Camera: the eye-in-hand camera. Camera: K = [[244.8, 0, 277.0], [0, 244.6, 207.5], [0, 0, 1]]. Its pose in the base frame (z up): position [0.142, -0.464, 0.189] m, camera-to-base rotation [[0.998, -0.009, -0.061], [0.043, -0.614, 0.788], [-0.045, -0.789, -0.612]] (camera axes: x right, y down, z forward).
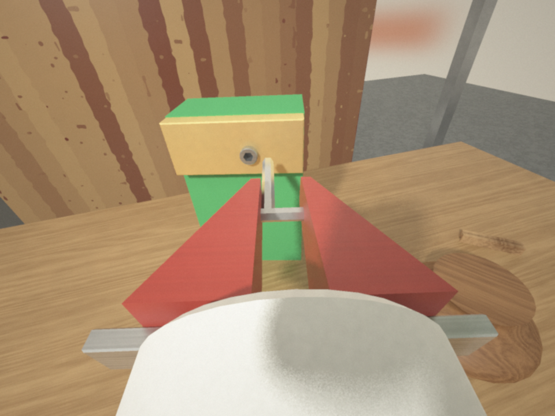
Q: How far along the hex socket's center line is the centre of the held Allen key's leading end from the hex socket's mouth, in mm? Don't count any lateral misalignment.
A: 11 mm

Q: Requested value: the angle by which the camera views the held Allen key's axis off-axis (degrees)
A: 32°

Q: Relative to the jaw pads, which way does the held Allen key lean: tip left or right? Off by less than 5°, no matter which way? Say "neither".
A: neither

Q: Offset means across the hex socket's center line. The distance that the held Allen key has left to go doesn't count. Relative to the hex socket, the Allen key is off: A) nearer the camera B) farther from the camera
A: A

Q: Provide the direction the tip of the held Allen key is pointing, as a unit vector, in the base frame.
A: [-0.07, 0.99, 0.08]

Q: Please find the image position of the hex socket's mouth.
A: (248, 157)

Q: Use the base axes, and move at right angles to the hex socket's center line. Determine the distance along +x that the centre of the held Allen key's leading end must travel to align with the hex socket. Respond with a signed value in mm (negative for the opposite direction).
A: -14

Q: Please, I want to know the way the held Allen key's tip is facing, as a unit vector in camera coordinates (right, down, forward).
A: [-0.03, -0.67, 0.74]

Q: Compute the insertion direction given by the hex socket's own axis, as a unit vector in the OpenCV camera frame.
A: [0.04, -0.61, 0.79]

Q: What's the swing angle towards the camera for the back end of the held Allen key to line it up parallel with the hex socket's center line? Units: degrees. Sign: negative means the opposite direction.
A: 3

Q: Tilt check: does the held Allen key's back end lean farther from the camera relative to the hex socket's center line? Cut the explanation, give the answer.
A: Yes

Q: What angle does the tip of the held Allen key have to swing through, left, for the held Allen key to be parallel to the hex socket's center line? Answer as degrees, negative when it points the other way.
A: -5

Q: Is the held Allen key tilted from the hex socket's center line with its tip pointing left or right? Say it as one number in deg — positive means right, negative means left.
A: -5

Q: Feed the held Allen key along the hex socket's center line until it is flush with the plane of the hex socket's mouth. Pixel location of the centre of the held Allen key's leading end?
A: (269, 153)

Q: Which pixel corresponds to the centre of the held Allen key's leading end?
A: (268, 161)

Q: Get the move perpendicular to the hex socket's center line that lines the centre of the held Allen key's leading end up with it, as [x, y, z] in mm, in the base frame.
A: [-13.6, 0.0, -2.0]

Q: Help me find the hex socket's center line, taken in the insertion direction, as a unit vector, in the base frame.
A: [0.00, 1.00, 0.00]

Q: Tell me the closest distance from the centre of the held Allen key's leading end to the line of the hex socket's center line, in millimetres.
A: 14 mm
